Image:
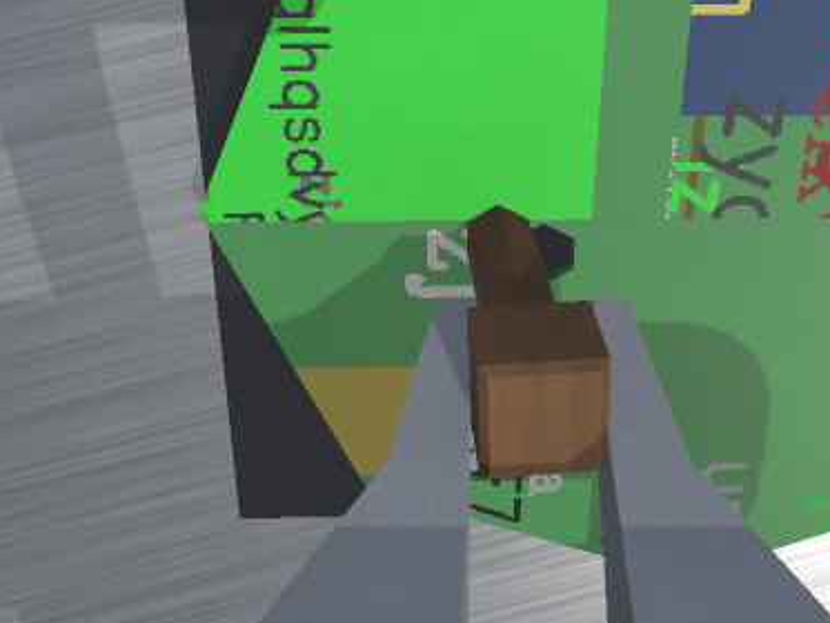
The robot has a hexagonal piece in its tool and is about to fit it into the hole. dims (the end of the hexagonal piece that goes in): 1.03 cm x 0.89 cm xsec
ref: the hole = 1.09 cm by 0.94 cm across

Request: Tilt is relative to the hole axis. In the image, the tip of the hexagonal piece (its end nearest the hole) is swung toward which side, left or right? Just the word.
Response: left

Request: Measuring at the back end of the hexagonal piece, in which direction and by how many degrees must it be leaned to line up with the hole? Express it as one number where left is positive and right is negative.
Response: +4°

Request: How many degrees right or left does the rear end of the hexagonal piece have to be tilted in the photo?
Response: 4° left.

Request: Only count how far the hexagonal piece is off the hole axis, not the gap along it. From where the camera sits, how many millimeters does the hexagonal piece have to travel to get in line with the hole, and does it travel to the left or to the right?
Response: 6 mm, to the right

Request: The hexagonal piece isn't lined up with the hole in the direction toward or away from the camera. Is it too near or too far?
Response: Too near

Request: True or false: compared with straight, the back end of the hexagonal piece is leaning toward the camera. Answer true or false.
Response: true

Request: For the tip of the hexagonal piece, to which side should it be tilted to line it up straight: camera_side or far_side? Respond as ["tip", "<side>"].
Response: ["tip", "camera_side"]

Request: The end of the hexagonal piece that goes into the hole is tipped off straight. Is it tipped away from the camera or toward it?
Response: away
